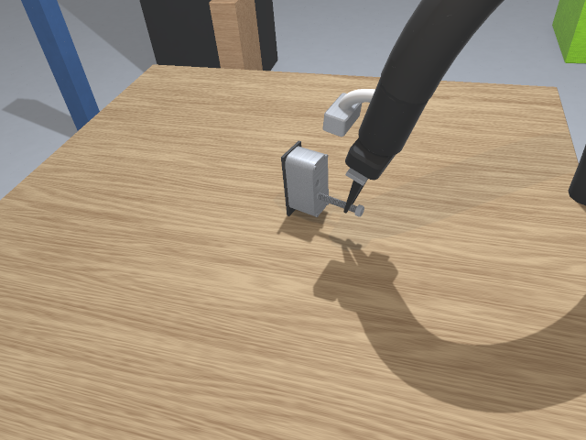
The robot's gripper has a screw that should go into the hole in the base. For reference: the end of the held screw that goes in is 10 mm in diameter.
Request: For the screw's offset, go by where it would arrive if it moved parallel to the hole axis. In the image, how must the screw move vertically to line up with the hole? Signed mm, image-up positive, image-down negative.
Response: +15 mm
